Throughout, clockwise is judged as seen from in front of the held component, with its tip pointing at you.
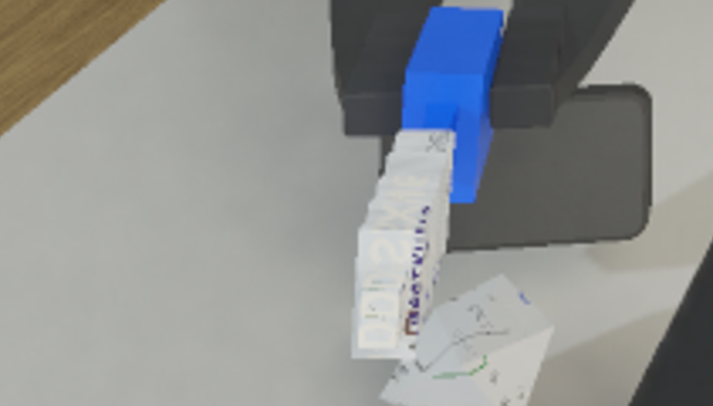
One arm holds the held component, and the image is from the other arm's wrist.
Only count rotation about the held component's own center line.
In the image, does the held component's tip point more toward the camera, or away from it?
Toward
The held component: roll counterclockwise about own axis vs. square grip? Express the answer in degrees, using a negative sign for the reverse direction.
-6
